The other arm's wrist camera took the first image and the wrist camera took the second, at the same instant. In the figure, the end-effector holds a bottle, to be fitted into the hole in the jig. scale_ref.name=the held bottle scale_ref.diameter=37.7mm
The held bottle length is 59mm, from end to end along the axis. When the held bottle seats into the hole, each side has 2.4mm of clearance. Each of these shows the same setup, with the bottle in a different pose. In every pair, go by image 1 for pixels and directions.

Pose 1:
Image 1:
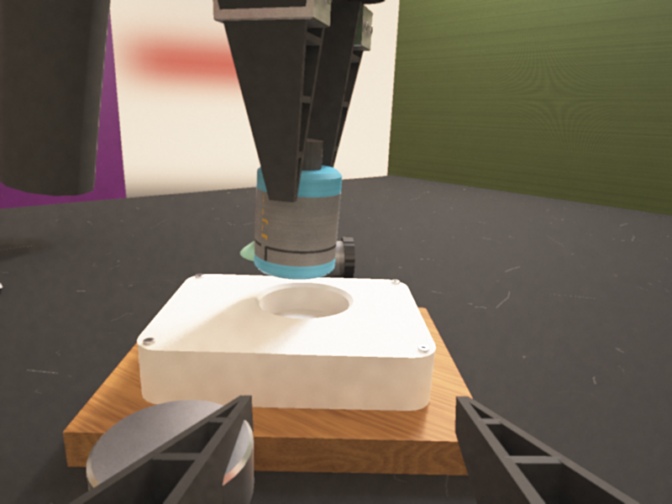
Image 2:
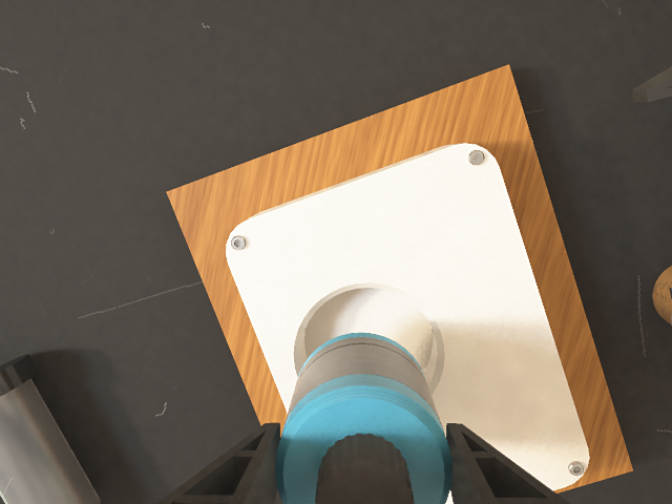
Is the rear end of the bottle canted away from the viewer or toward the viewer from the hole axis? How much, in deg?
Toward, 2°
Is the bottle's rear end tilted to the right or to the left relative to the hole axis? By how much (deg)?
Right, 2°
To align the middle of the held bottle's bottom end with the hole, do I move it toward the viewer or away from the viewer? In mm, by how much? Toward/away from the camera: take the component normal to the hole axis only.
Toward, 4.5 mm

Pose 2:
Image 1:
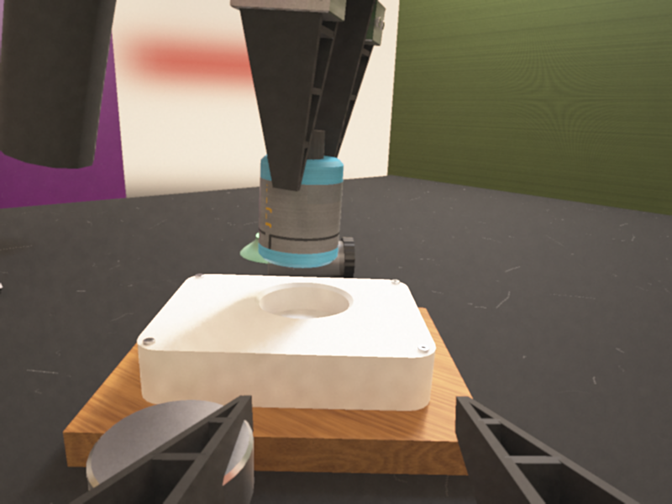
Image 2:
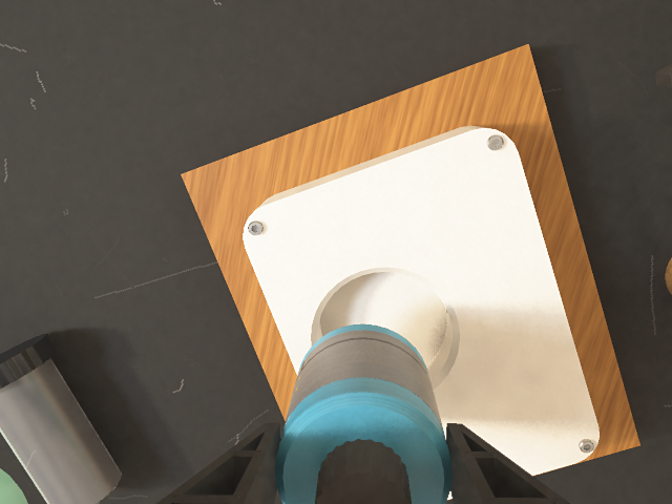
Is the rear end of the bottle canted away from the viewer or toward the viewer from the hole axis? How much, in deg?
Toward, 1°
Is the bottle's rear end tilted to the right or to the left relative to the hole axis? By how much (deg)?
Right, 2°
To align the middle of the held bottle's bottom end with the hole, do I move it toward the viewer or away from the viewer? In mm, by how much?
Toward, 8.8 mm

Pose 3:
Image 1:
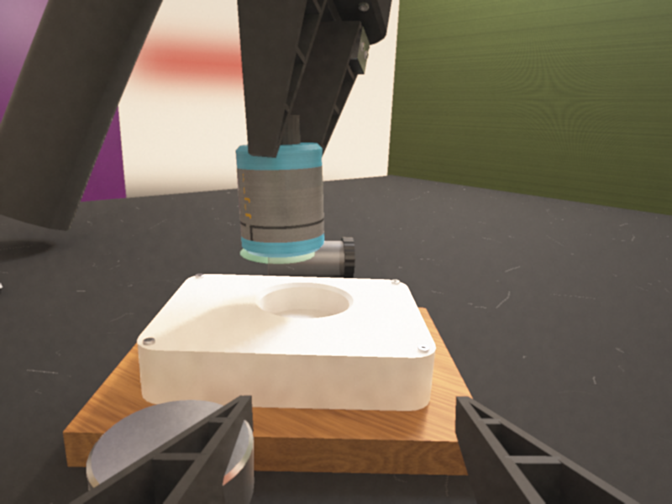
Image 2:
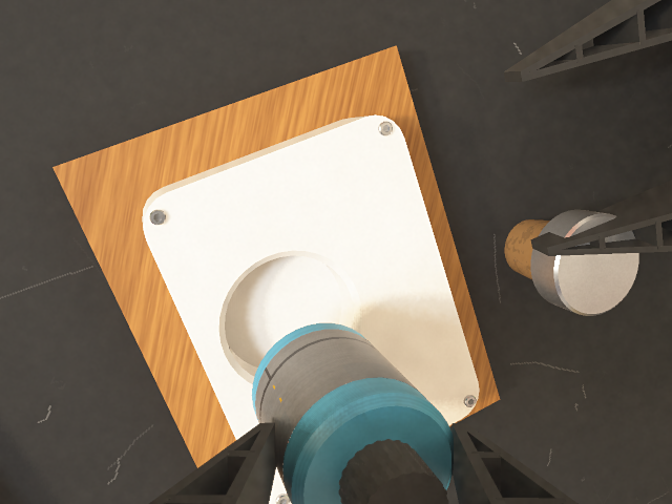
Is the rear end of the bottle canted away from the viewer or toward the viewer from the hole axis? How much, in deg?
Away, 1°
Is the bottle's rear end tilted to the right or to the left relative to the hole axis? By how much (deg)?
Left, 3°
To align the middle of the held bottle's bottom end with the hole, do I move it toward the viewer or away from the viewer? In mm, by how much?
Toward, 3.7 mm

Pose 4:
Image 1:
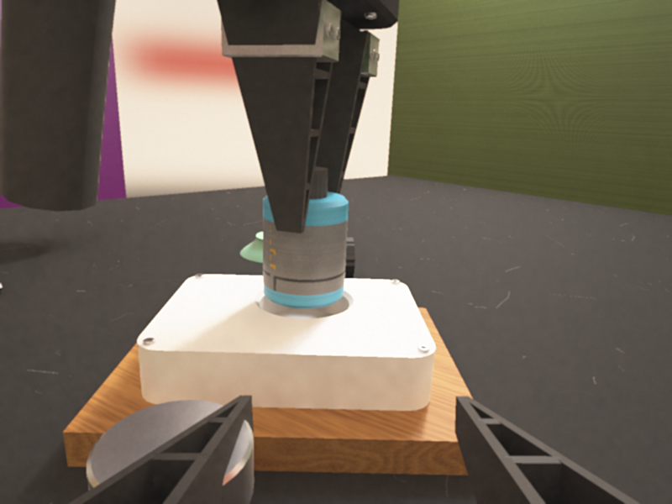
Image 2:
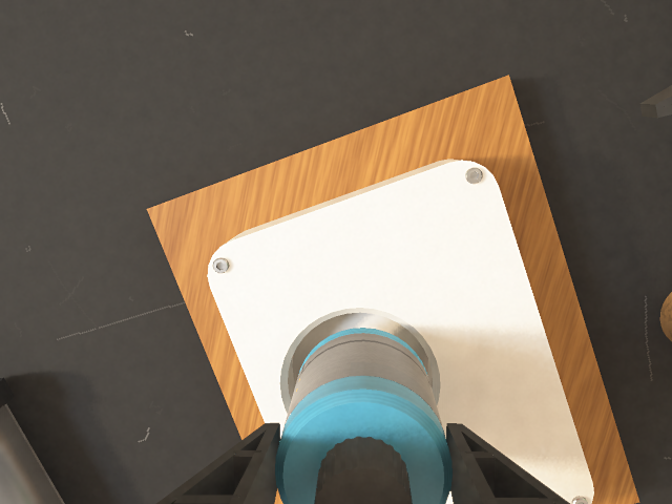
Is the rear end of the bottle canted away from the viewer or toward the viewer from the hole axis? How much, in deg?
0°
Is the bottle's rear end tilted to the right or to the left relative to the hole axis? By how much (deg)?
0°
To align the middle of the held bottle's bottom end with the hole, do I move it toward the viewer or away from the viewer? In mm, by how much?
Away, 0.8 mm

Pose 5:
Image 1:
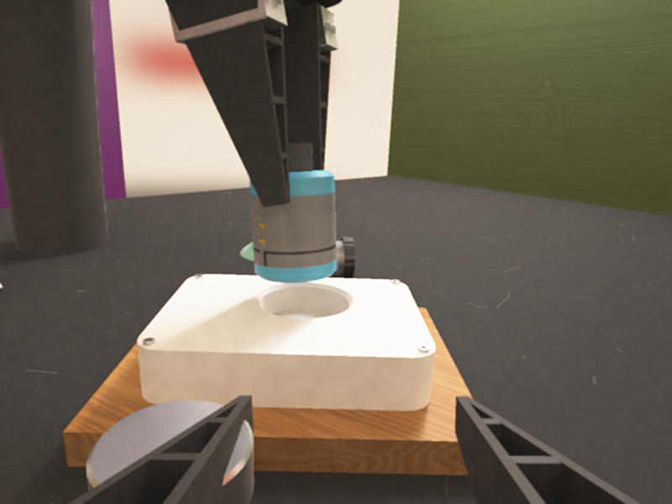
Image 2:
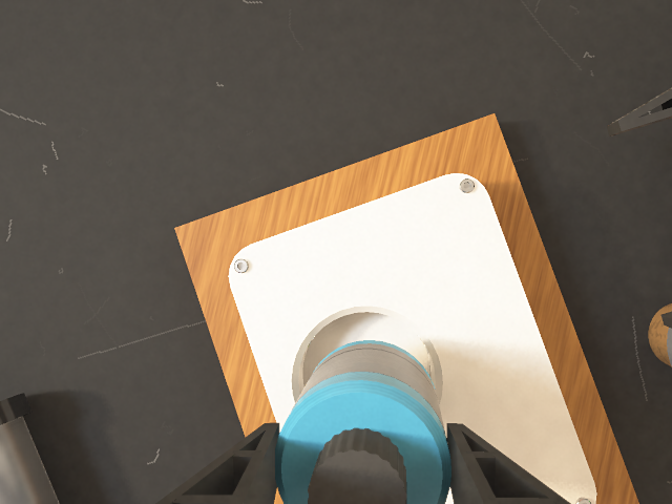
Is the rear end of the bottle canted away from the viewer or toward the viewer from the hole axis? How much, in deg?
Away, 5°
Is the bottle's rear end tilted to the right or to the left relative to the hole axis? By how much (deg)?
Left, 3°
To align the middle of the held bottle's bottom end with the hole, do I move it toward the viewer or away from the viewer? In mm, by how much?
Toward, 0.5 mm

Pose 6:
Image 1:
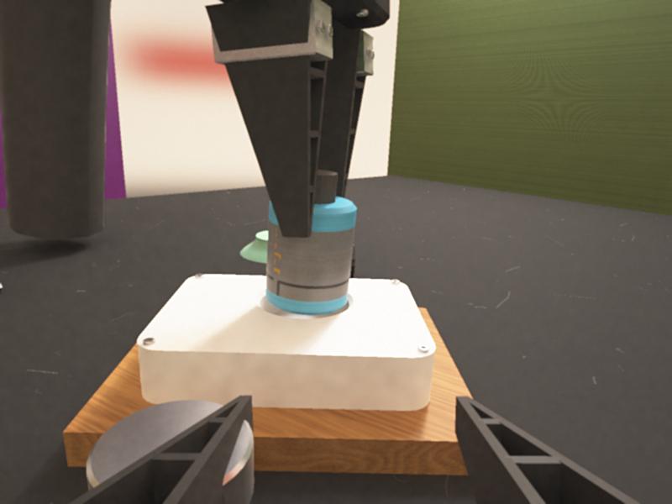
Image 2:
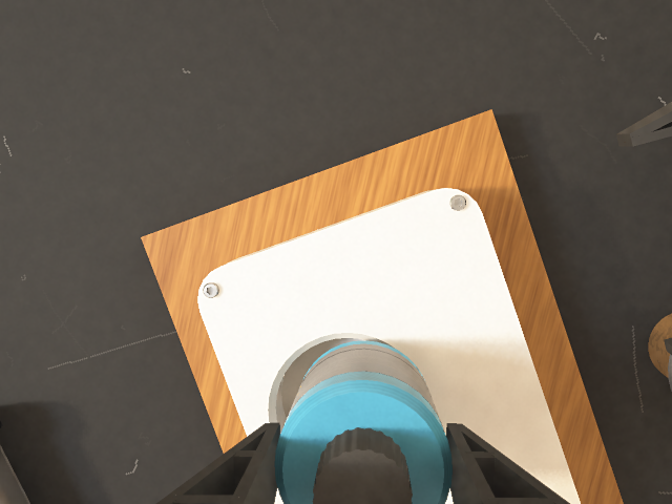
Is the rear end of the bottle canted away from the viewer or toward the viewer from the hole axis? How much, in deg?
Toward, 1°
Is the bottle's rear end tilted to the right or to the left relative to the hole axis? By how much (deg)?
Right, 3°
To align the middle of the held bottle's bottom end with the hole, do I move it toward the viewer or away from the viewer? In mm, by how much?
Away, 5.4 mm
